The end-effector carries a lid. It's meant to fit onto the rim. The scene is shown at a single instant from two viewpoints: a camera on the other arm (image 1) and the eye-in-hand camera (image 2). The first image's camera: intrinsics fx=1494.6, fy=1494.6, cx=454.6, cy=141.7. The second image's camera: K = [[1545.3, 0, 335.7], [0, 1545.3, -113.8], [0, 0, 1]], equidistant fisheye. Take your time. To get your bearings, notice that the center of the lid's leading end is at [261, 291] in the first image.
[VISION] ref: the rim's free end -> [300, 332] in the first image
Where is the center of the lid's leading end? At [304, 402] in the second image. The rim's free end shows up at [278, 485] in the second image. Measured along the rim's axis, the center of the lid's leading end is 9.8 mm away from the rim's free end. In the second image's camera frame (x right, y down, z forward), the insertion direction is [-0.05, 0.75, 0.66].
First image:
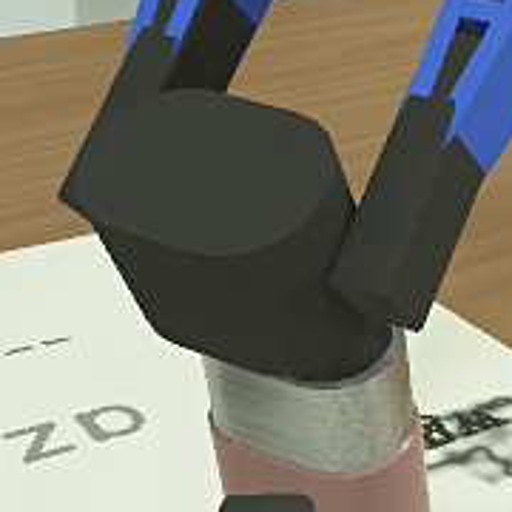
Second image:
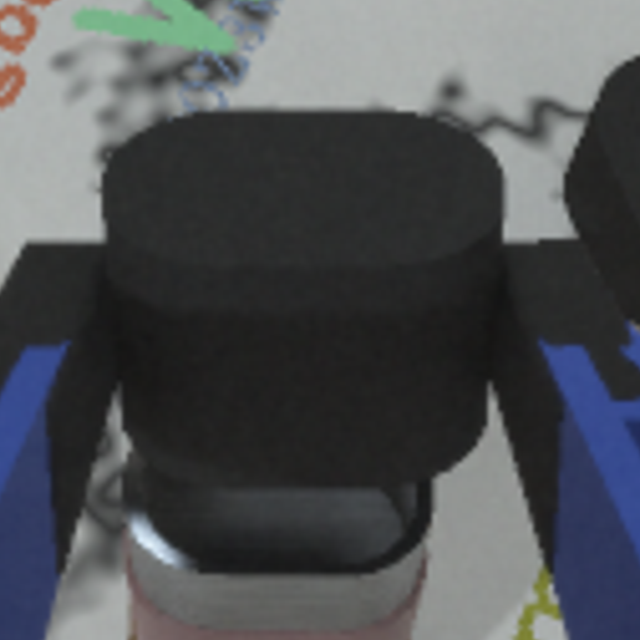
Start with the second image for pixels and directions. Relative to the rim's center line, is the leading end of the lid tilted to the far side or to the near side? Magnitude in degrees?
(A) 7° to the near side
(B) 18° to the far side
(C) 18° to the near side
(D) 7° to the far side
C
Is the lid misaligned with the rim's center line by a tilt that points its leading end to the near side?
Yes
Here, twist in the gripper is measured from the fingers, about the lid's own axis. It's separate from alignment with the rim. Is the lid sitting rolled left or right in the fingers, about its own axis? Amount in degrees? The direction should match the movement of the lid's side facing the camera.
0°
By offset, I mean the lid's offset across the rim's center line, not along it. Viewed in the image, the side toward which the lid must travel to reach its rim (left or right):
Left
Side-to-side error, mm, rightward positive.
2 mm
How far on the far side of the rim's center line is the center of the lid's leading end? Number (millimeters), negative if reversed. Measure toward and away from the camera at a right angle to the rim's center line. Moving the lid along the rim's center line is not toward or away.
4
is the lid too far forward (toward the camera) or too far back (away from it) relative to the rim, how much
too far back, 4 mm
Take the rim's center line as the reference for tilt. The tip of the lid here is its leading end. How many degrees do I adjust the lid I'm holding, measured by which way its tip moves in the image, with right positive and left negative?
-3°
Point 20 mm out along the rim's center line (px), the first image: [282, 218]
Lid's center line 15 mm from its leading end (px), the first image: [230, 224]
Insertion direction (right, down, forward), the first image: [0.07, 0.86, 0.51]
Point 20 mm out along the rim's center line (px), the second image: [283, 389]
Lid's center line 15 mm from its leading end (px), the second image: [303, 284]
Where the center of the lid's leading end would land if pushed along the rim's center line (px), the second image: [301, 448]
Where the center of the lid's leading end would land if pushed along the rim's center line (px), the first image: [270, 345]
